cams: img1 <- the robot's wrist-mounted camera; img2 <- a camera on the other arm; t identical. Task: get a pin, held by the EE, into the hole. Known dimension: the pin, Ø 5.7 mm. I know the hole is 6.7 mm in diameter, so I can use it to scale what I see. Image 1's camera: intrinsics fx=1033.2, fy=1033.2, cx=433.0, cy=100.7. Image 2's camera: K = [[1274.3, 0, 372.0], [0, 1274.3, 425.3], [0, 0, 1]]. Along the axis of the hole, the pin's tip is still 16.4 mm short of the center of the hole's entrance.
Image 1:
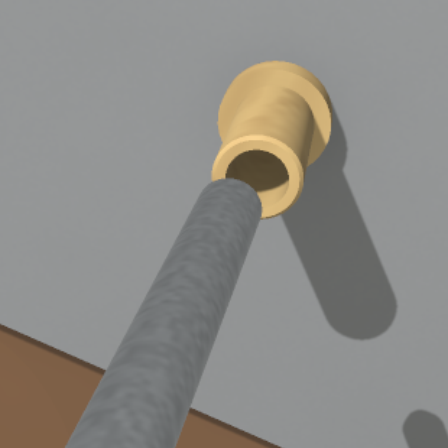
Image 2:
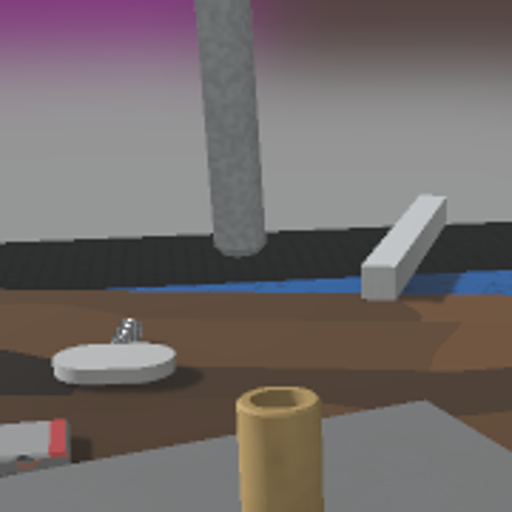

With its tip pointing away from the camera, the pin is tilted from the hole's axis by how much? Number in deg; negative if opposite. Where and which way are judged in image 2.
2
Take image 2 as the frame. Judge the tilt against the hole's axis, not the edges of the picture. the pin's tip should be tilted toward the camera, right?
yes
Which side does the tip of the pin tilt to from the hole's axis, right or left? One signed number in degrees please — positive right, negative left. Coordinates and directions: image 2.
2
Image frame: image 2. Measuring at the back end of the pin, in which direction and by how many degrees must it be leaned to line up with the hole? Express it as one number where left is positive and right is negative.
-2°
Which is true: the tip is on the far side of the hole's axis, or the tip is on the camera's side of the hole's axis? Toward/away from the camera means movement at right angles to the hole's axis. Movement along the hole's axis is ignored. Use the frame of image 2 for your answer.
Far side
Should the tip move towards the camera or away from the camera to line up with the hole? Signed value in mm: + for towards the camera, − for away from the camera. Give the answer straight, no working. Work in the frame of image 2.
3
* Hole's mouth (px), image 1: (257, 179)
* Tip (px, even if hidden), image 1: (231, 203)
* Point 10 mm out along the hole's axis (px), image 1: (244, 219)
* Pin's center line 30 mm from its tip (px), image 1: (141, 404)
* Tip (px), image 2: (240, 252)
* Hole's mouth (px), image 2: (278, 398)
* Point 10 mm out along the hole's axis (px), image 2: (275, 313)
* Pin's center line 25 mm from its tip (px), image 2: (223, 16)
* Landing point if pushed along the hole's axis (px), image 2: (247, 392)
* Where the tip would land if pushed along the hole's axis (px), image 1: (254, 138)
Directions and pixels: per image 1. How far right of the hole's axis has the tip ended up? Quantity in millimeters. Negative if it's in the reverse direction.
-2
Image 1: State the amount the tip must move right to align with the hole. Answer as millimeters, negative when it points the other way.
2
